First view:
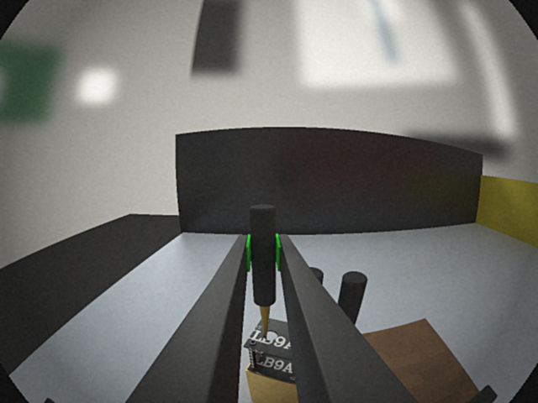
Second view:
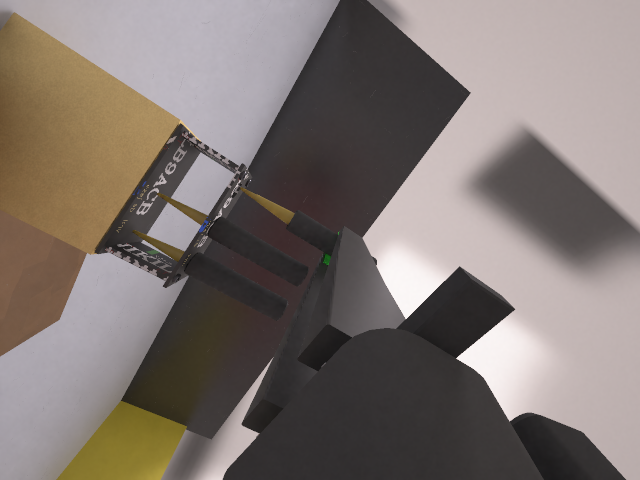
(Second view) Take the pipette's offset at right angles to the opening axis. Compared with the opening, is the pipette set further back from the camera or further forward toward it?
Further forward
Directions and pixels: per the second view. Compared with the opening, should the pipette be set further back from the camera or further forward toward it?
Further back
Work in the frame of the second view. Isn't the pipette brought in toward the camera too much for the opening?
Yes
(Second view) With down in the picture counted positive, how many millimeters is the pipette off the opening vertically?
-2.7 mm
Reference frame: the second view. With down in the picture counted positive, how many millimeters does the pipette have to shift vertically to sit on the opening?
2.7 mm
